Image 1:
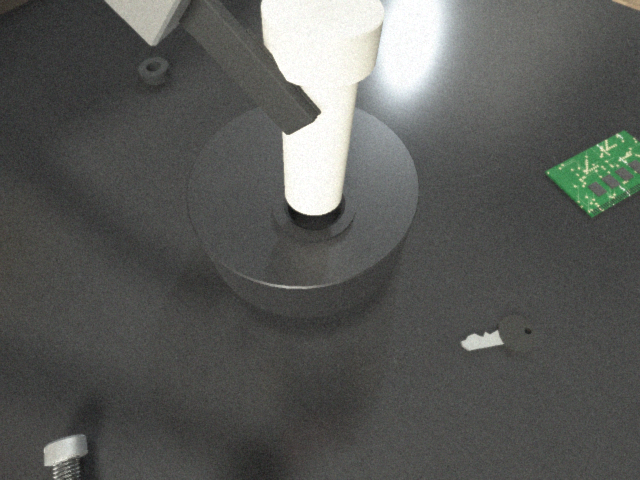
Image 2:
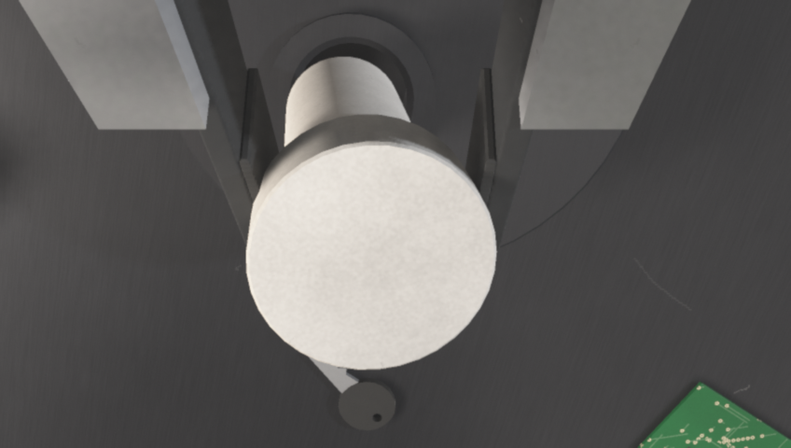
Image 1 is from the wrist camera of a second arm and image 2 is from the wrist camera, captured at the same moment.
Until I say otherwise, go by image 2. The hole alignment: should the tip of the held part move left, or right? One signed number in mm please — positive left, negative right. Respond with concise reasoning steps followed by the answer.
Tip at [343, 113], hole at [351, 99]
Gap along the axis ≈ 13.2 mm
Pushed straight in, it lands at [346, 102]
Its miss has a component of 5.4 px left
Scale that way ≈ 3.54 px/mm
Offset = 5.4 / 3.54 = 1.5 mm
Answer: -1.5
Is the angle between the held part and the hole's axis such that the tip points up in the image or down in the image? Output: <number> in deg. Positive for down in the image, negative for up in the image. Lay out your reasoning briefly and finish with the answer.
Tip at [343, 113]
50 mm back along its center line: [355, 174]
If it were straight, that would be at [329, 171]
The difference has a component of 3.7 px down in the image
At about 4.49 px/mm, that's 3.7 / 4.49 = 0.8 mm
Its back end leans asin(0.8 / 50) = 1° that way, so its tip points up in the image
Answer: -1
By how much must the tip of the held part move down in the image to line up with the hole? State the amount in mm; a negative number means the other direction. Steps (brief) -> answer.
Tip at [343, 113], hole at [351, 99]
Gap along the axis ≈ 13.2 mm
Pushed straight in, it lands at [346, 102]
Its miss has a component of 2.5 px down in the image
Scale that way ≈ 3.49 px/mm
Offset = 2.5 / 3.49 = 0.7 mm
Answer: -0.7
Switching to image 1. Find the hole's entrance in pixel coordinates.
[314, 203]
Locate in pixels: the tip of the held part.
[313, 192]
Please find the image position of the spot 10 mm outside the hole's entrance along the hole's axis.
[313, 193]
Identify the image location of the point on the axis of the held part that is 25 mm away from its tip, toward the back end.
[315, 158]
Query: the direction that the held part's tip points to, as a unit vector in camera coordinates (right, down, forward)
[-0.05, 0.55, 0.83]
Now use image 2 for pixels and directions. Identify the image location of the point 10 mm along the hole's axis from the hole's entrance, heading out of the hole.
[349, 108]
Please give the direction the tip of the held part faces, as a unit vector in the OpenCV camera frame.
[-0.11, -0.38, 0.92]
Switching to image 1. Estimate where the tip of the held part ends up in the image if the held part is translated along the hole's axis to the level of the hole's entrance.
[314, 205]
